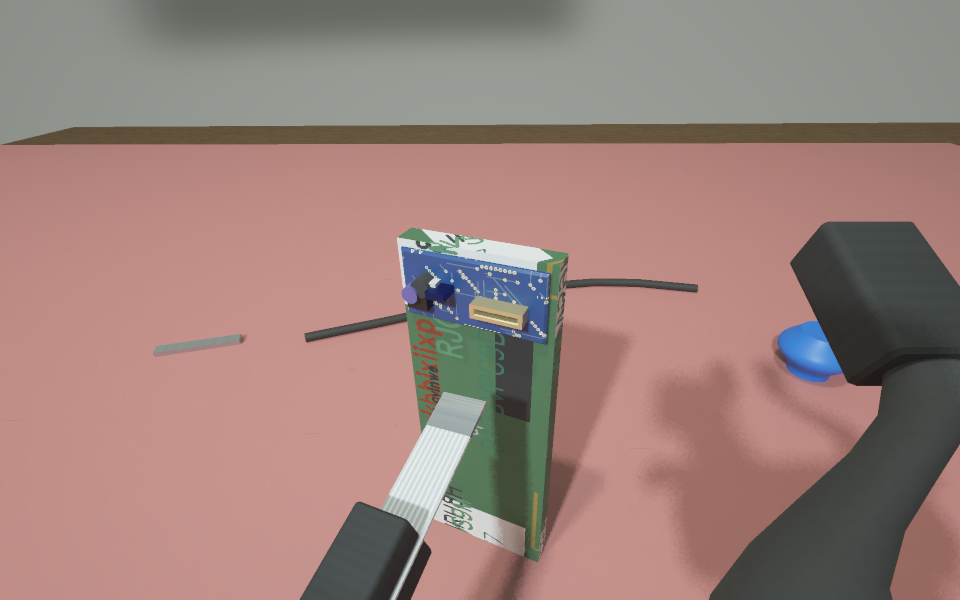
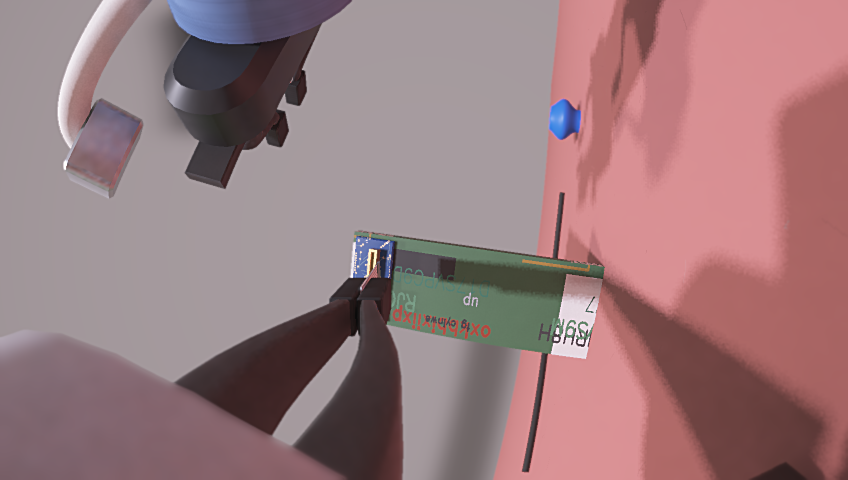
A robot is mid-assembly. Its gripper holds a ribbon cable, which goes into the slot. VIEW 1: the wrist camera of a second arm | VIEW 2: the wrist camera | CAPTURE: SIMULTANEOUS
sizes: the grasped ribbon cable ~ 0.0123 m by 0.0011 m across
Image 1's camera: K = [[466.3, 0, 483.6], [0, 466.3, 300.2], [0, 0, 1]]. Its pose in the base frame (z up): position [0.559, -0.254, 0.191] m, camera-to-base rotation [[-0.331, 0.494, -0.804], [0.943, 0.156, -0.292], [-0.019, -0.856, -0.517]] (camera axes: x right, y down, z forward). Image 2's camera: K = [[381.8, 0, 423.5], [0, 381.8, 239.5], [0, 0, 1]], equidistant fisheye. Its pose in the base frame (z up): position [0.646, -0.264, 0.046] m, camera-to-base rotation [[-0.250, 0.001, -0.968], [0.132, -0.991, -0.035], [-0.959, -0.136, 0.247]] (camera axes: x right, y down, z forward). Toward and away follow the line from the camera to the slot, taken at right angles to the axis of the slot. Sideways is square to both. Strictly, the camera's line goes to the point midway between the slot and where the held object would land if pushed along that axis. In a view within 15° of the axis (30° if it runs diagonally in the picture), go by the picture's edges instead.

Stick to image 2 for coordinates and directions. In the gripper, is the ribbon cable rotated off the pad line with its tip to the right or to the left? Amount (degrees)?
0 degrees
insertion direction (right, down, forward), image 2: [0.26, -0.08, 0.96]
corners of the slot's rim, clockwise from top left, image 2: [371, 252], [374, 252], [371, 276], [369, 275]
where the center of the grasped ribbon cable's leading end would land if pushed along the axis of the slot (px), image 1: [495, 352]
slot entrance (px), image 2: [371, 264]
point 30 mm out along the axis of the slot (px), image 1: [443, 384]
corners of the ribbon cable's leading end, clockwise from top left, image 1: [443, 391], [486, 401], [487, 403], [444, 394]
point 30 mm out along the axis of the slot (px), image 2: [346, 273]
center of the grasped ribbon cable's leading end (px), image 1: [465, 397]
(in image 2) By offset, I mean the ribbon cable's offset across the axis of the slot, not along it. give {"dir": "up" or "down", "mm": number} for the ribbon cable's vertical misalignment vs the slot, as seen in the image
{"dir": "down", "mm": 6.0}
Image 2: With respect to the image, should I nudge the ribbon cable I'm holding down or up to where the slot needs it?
up
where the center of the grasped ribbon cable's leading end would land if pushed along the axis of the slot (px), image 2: [393, 267]
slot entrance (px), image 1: [495, 316]
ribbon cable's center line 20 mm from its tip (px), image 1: [429, 469]
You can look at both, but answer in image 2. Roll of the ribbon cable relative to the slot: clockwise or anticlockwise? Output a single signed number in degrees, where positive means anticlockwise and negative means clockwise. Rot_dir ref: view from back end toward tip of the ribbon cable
6
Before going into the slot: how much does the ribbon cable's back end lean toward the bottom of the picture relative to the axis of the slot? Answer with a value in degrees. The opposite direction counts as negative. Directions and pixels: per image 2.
7
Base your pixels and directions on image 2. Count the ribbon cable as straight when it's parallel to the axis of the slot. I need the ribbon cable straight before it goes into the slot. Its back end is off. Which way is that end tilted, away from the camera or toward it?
Toward the camera.
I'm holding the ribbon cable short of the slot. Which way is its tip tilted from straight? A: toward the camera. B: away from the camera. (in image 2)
B
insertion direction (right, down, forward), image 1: [0.41, -0.48, 0.78]
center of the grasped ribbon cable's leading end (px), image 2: [379, 274]
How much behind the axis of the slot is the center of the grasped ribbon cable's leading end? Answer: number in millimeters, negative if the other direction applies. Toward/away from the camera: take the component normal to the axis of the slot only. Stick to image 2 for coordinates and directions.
-10.8
